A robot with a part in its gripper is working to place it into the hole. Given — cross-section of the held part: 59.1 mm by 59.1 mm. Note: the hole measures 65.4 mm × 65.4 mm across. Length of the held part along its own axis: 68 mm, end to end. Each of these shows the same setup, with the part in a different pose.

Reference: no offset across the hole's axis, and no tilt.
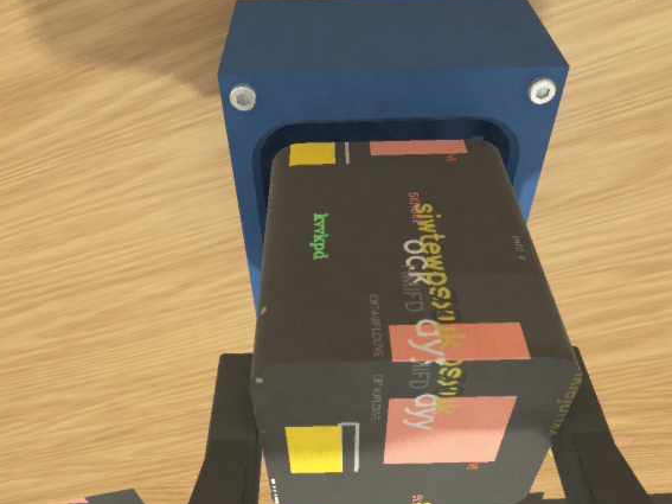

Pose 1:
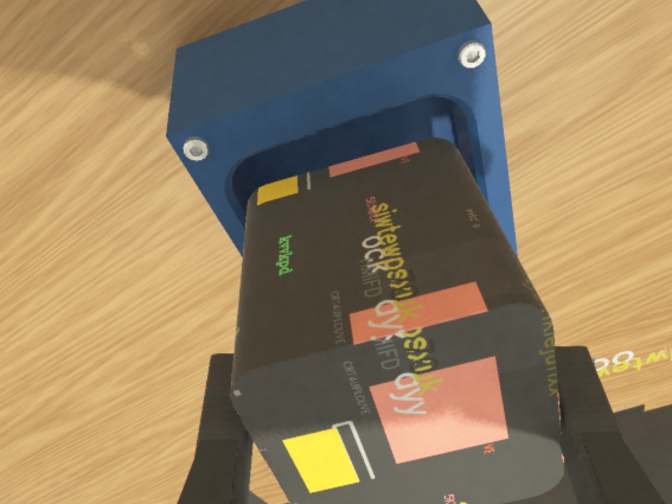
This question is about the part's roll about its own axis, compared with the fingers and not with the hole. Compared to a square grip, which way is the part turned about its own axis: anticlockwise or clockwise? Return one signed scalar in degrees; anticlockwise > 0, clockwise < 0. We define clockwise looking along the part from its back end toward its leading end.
+15

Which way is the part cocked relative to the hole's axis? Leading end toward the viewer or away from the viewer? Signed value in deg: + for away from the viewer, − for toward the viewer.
+11

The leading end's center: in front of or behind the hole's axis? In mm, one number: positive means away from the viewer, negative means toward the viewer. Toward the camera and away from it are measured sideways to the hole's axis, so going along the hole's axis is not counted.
+4.6

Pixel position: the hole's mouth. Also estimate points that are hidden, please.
(369, 219)

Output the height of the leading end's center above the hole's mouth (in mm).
8.0 mm

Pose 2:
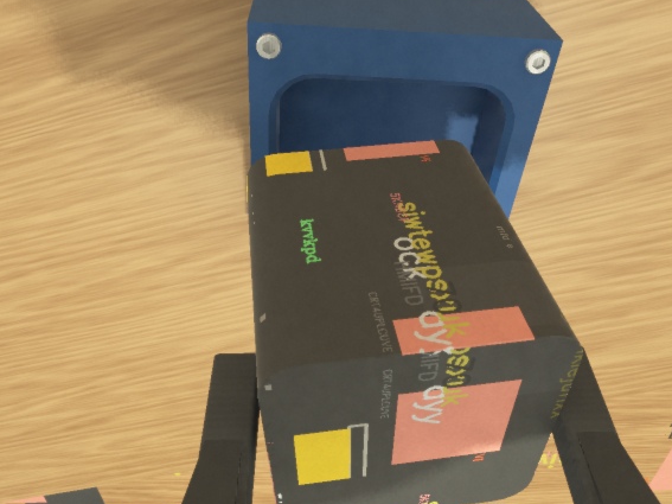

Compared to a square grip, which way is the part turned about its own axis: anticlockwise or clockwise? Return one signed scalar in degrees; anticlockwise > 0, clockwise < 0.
0

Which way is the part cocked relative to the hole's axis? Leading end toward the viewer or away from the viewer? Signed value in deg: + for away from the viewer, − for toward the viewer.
-3

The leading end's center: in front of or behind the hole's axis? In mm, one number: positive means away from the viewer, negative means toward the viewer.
+2.9

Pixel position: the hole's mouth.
(383, 188)

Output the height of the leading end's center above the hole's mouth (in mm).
18.9 mm

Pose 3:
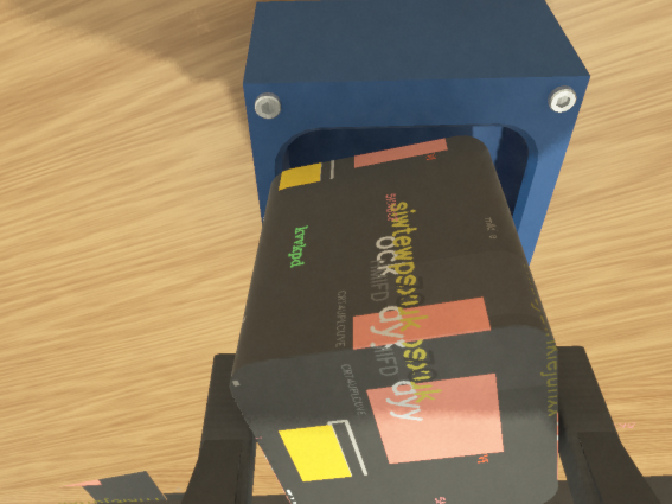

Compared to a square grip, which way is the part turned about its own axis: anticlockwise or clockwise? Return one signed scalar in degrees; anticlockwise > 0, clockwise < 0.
+13

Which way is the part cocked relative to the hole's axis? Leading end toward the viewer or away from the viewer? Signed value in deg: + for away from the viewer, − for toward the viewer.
+8

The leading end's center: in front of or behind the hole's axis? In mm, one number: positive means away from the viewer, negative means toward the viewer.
+0.9

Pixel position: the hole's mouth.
(400, 228)

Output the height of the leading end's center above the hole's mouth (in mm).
4.4 mm
